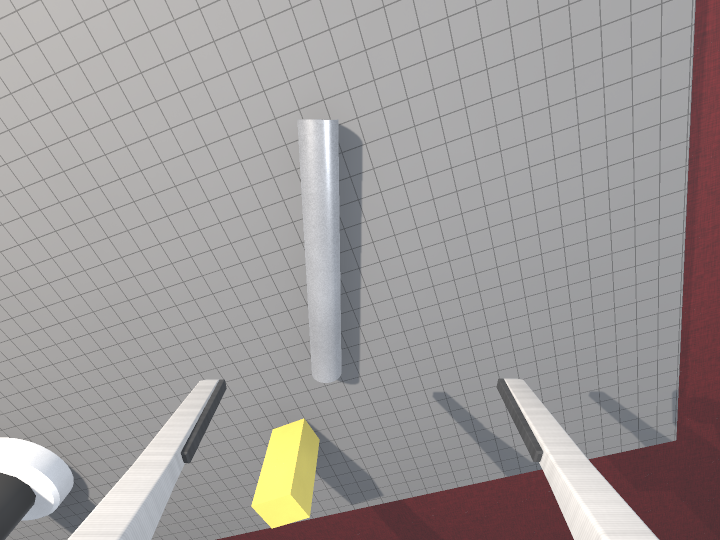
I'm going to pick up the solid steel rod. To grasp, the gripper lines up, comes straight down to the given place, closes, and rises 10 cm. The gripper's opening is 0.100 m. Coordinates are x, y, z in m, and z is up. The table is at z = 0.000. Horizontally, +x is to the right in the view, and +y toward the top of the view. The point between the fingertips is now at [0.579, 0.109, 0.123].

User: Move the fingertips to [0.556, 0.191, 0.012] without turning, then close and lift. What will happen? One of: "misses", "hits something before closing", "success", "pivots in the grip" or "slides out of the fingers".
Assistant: pivots in the grip
